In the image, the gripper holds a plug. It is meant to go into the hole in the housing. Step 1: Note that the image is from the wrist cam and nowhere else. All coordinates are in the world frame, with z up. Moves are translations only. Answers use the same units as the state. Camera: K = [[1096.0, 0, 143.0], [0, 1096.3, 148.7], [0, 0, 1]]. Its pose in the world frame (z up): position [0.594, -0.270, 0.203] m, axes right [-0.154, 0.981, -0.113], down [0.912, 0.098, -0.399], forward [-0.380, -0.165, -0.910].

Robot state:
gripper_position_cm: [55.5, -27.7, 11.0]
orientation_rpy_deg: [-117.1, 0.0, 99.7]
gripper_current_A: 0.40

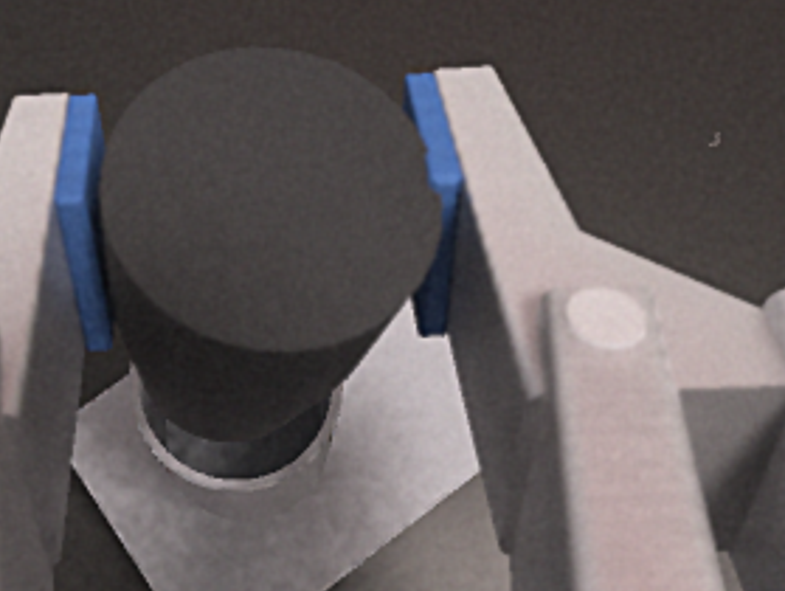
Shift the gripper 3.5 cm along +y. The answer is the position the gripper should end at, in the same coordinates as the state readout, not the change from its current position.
[55.5, -24.2, 11.0]
